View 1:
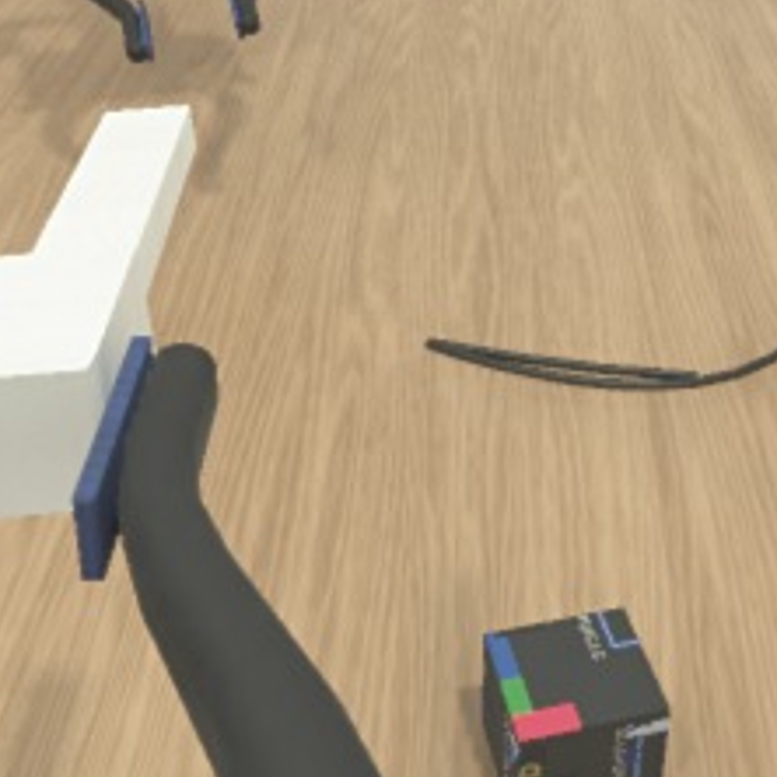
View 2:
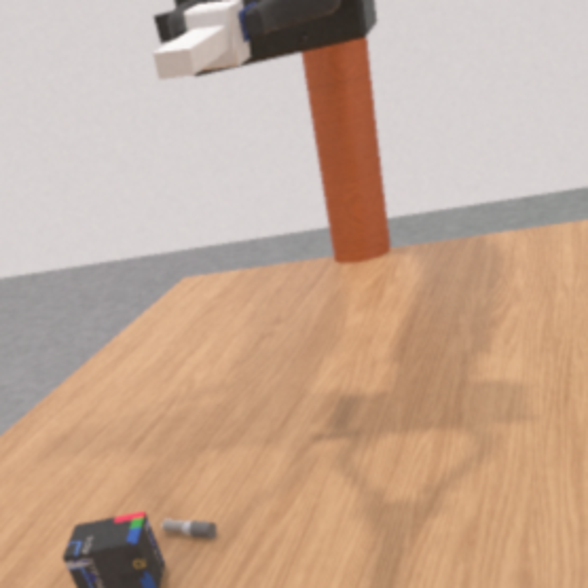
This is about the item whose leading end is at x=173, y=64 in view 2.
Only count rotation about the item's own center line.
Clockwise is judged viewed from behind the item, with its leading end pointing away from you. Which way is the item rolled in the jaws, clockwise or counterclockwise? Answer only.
Counterclockwise
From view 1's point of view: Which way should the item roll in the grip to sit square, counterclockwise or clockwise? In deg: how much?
5° clockwise
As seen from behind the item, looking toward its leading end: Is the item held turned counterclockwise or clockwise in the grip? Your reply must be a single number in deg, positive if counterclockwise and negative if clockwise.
5
